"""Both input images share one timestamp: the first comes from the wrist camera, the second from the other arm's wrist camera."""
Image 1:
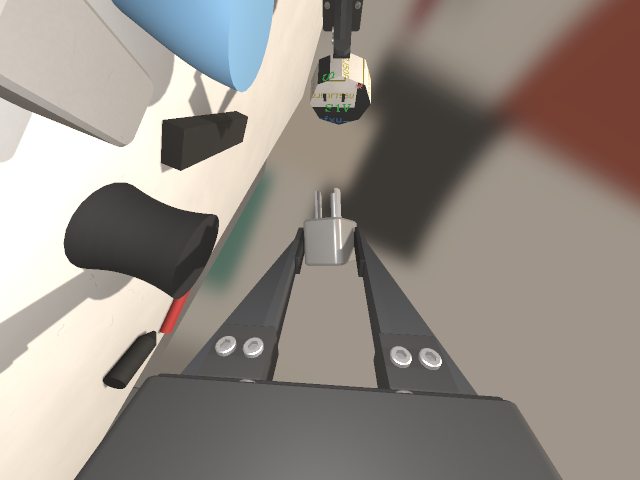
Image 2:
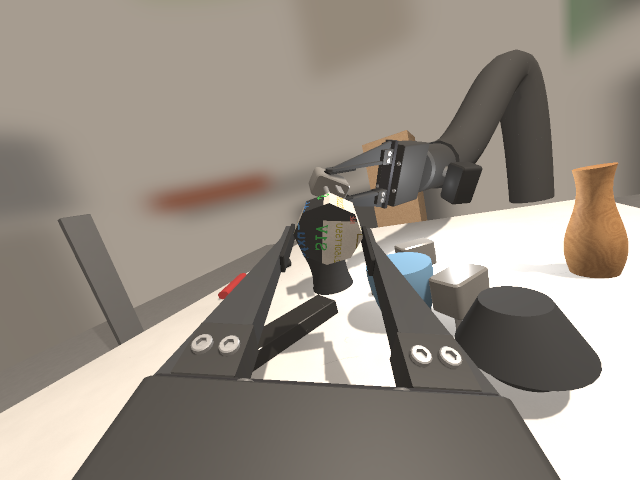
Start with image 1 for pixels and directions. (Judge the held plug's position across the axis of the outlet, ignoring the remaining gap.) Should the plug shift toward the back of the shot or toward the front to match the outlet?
Toward the back

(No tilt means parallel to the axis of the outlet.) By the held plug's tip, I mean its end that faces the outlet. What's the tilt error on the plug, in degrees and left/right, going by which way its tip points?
4.7° left

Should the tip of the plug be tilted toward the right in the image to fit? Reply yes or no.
yes

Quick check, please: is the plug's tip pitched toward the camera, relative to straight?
Yes

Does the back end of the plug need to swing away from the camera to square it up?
No

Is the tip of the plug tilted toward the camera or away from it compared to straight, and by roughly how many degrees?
Toward the camera, 10.1°
